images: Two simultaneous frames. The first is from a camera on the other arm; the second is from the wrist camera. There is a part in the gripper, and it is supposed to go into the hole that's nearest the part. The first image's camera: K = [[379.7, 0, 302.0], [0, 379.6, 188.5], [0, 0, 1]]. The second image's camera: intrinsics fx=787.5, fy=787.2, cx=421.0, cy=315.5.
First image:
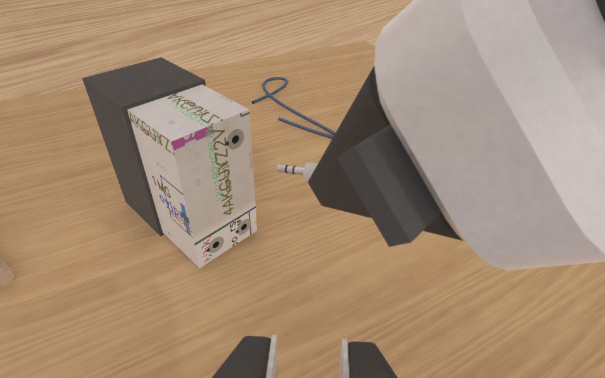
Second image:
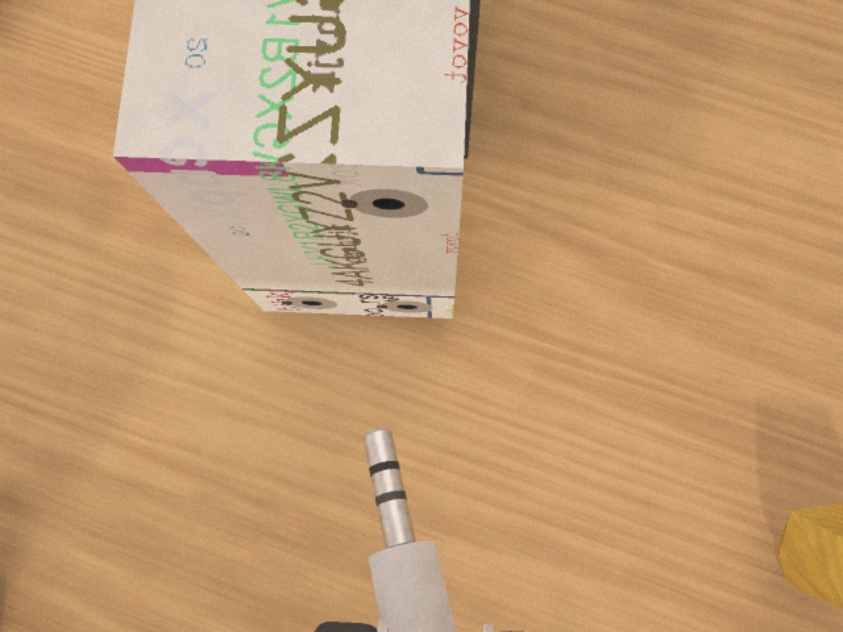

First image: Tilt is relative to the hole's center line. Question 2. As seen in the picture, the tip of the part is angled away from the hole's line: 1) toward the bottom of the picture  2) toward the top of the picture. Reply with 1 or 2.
1
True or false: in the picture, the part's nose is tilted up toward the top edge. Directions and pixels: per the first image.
False
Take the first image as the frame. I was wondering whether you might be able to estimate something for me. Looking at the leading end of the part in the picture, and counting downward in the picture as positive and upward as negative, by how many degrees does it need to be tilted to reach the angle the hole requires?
-21°
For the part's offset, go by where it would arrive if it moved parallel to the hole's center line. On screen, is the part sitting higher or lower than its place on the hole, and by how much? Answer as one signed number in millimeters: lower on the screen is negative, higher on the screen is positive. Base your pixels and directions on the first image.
-0.8 mm
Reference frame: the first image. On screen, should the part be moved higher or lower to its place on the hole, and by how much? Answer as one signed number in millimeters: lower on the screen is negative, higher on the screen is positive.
+0.8 mm
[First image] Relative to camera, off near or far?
Far
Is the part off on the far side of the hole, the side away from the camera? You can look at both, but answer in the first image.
Yes
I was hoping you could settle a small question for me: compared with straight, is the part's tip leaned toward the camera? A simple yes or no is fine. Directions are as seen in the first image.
Yes
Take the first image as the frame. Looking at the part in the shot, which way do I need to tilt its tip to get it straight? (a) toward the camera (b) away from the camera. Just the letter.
b
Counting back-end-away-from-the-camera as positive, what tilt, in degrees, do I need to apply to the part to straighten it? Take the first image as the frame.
-2 degrees
